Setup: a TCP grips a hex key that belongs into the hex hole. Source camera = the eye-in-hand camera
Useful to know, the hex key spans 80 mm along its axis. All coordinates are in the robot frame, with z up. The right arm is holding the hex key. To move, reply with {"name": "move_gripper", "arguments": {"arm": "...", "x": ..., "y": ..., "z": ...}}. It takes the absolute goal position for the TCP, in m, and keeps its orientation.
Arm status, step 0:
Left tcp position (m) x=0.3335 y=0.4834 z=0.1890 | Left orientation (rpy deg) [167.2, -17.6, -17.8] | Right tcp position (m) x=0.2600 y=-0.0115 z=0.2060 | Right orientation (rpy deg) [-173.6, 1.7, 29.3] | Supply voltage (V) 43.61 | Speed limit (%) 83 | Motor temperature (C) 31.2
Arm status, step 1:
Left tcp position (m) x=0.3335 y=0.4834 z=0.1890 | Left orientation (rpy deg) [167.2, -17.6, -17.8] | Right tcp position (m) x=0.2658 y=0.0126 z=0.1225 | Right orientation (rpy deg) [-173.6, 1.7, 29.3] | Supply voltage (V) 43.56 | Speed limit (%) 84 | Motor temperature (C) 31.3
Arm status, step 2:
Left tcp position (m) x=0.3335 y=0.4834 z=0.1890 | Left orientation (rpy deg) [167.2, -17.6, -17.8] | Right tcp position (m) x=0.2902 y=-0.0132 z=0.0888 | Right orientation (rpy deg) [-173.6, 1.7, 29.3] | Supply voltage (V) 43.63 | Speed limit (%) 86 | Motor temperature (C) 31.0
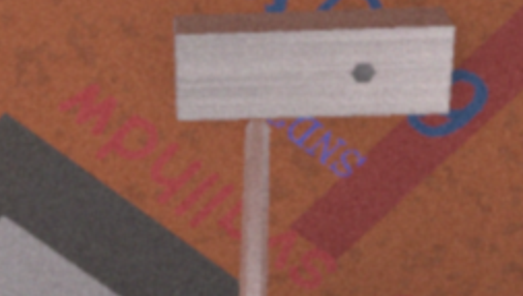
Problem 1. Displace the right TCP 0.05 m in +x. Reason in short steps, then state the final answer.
Now at x=0.2902 y=-0.0132 z=0.0888
Move by x=0.0500 y=0.0000 z=0.0000
x: 0.2902 + 0.0500 = 0.3402
y: -0.0132 + 0.0000 = -0.0132
z: 0.0888 + 0.0000 = 0.0888
Final answer: {"name": "move_gripper", "arguments": {"arm": "right", "x": 0.3402, "y": -0.0132, "z": 0.0888}}
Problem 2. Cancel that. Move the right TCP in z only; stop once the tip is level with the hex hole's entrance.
{"name": "move_gripper", "arguments": {"arm": "right", "x": 0.2902, "y": -0.0132, "z": 0.0673}}
